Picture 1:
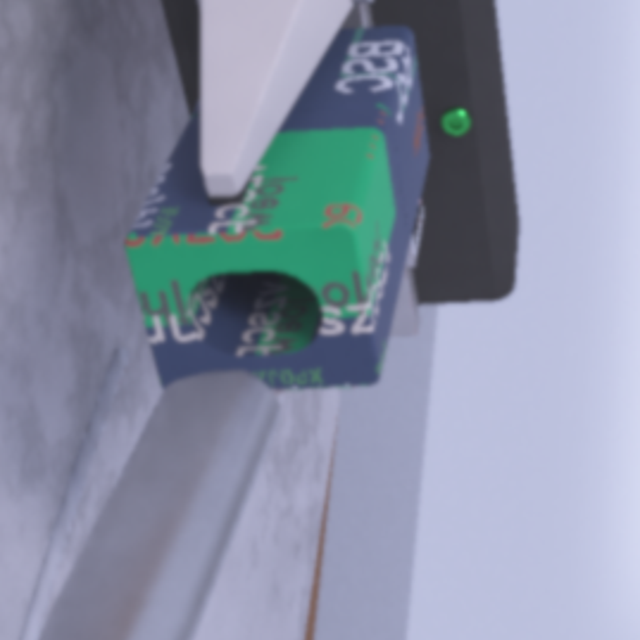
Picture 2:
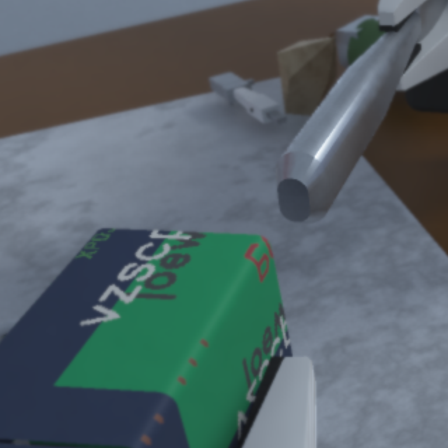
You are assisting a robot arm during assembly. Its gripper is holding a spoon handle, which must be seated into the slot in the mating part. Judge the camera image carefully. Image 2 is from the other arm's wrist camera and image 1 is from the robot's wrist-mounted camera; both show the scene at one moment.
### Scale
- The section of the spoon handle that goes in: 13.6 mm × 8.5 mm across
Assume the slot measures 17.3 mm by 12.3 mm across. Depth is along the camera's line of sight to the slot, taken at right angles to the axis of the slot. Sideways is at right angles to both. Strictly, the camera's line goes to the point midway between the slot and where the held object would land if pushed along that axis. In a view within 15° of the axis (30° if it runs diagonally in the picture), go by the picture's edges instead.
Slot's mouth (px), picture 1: (255, 313)
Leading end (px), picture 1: (228, 390)
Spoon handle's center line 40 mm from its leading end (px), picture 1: (123, 624)
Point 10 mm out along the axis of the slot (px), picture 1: (240, 354)
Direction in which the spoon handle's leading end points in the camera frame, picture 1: [0.05, -0.56, 0.82]
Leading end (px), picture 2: (293, 200)
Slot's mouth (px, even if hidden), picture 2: (202, 315)
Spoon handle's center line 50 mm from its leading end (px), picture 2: (376, 77)
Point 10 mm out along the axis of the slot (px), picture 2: (230, 271)
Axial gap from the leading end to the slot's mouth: 25 mm
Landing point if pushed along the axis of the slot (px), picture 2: (233, 302)
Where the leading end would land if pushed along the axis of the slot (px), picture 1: (268, 279)
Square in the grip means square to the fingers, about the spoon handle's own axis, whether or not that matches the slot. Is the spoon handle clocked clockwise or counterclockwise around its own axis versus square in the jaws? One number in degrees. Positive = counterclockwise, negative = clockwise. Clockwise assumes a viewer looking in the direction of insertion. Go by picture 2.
2.8
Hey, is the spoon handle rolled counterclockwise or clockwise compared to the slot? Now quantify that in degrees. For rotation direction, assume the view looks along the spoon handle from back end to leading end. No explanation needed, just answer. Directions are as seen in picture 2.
Counterclockwise, 2.8°
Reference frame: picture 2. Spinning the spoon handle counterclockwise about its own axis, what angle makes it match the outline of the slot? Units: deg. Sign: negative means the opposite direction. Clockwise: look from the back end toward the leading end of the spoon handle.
-2.8
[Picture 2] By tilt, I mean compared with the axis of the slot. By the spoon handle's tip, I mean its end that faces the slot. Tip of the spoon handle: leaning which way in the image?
Left
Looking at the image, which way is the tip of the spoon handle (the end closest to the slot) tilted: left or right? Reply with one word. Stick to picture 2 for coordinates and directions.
left
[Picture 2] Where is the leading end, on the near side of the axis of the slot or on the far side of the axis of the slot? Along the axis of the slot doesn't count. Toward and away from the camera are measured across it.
Near side
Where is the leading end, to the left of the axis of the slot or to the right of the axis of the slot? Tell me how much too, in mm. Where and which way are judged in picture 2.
Right, 3 mm
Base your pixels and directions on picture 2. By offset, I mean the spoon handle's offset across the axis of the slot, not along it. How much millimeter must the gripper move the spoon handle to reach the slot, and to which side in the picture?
3 mm to the left
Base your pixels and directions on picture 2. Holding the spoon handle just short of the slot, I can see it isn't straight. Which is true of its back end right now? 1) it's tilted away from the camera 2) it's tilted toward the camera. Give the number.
1
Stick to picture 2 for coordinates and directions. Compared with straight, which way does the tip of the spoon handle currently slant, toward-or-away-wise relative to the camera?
Toward the camera
